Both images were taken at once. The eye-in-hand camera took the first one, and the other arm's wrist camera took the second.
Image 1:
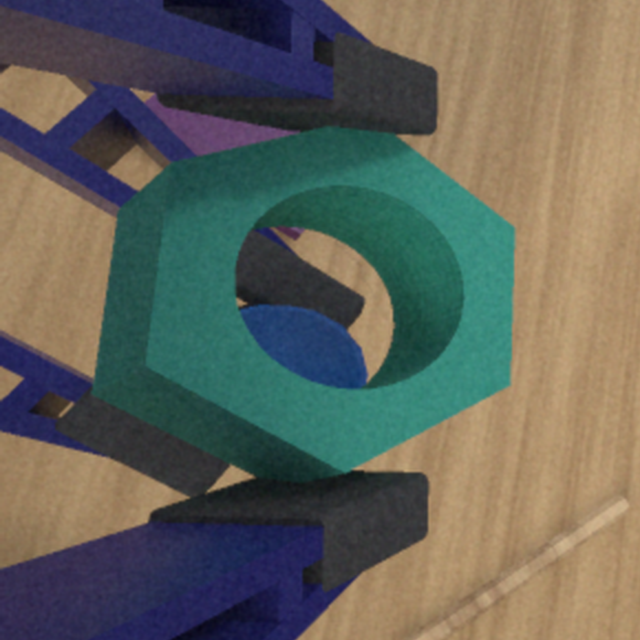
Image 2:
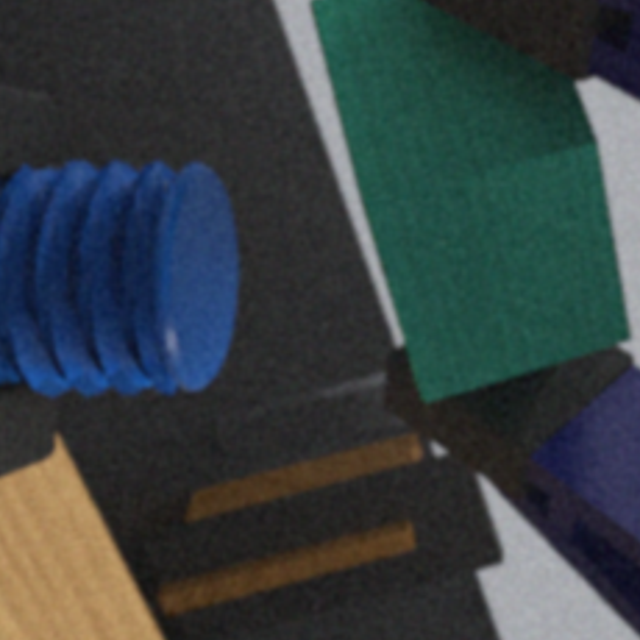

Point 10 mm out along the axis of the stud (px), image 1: [279, 383]
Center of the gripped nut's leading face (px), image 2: [369, 203]
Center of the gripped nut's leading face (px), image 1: [292, 318]
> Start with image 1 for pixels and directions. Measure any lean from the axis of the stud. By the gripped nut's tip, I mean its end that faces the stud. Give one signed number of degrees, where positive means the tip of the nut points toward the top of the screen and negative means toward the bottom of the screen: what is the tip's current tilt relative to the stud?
-9
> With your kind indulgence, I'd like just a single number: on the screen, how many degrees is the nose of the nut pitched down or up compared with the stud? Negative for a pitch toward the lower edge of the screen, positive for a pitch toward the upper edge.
-9°
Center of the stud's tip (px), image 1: [274, 383]
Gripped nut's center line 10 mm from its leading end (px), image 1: [330, 299]
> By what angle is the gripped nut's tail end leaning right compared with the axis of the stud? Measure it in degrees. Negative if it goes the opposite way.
+15
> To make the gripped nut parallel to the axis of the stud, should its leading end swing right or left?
Right
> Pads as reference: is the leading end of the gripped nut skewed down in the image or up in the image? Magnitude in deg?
15° down
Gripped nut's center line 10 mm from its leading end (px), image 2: [486, 172]
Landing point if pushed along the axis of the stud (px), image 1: [284, 324]
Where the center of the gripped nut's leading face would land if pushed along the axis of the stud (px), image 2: [194, 203]
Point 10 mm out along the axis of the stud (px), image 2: [327, 275]
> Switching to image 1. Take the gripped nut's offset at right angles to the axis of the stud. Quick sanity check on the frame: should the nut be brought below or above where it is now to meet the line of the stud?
Below
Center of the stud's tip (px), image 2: [207, 276]
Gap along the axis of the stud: 14.2 mm
